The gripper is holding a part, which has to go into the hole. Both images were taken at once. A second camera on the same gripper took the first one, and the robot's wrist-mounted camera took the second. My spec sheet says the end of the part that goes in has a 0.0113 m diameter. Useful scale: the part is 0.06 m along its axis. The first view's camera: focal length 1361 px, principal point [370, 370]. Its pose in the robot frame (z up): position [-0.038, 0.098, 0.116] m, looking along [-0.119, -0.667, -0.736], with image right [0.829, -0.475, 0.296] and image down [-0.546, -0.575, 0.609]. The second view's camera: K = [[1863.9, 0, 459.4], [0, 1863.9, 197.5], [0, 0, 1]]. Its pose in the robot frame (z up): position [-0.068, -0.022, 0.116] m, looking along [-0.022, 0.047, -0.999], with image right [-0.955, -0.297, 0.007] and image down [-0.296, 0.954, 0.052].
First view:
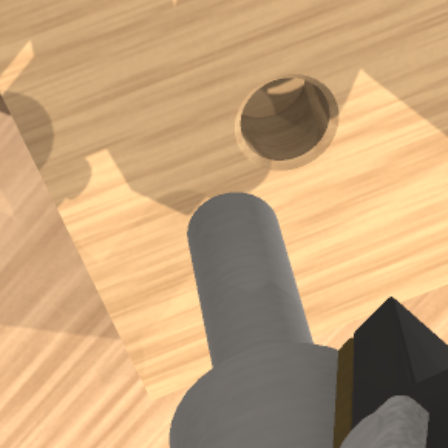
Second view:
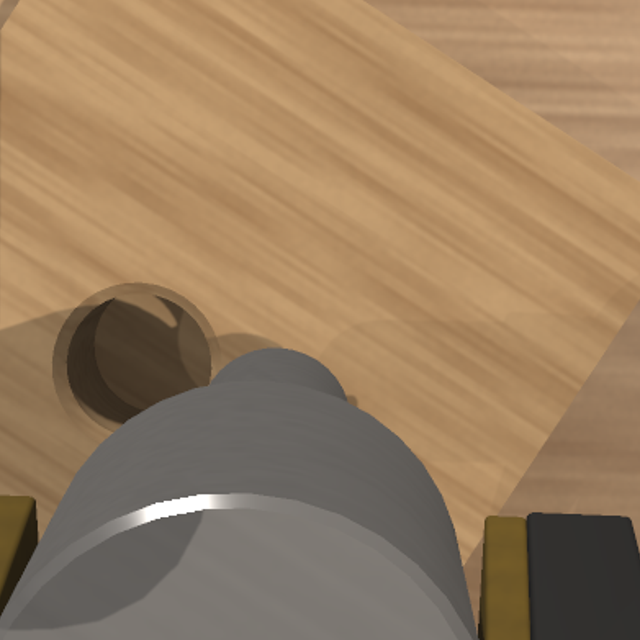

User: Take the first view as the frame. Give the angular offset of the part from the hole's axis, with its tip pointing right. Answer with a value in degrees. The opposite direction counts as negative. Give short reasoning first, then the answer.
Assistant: Tip at [233, 231]
30 mm back along its center line: [270, 385]
If it were straight, that would be at [295, 381]
The difference has a component of 23.8 px left
At about 9.38 px/mm, that's 23.8 / 9.38 = 2.5 mm
Its back end leans asin(2.5 / 30) = 5° that way, so its tip points right
=> 5
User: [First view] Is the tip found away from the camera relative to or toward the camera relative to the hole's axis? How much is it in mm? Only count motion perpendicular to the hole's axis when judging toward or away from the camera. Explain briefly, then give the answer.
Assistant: The first view: tip at [233, 231], hole at [287, 123]
The second view: tip at [274, 422], hole at [137, 367]
Let g be the gap along the axis, d the offset away from the first view's camera, and s the offset to the right in the first view
s ≈ -11.9 mm
In the first view it looks 8.5 mm out along the axis: 0.53 g + 0.85 d + 0.05 s = 8.5
In the second view it looks -5.0 mm out along the axis: 0.21 g - 0.91 d + 0.35 s = -5.0
Solving: g = 11.5 mm, d = 3.6 mm
=> Away, 3.6 mm
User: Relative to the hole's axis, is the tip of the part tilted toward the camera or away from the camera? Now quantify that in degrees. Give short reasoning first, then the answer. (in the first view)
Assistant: Tip at [233, 231]
30 mm back along its center line: [270, 385]
If it were straight, that would be at [295, 381]
The difference has a component of 6.6 px toward the camera
At about 7.02 px/mm, that's 6.6 / 7.02 = 0.9 mm
Its back end leans asin(0.9 / 30) = 2° that way, so its tip points away from the camera
=> Away, 2°
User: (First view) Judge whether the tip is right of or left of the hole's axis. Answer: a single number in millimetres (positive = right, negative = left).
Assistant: -11.9
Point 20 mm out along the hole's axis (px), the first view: [330, 205]
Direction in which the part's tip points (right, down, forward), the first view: [-0.21, -0.62, 0.75]
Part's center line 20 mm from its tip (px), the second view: [265, 496]
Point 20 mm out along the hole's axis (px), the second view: [89, 407]
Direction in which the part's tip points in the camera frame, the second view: [-0.07, -0.12, 0.99]
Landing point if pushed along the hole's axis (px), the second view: [287, 397]
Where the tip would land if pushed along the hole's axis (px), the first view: [213, 184]
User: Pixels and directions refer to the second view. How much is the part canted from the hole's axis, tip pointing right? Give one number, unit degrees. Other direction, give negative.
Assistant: -3
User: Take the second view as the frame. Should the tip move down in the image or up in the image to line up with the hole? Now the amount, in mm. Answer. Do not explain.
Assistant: Up, 2.5 mm
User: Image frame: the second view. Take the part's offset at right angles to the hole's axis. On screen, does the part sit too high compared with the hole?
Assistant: No
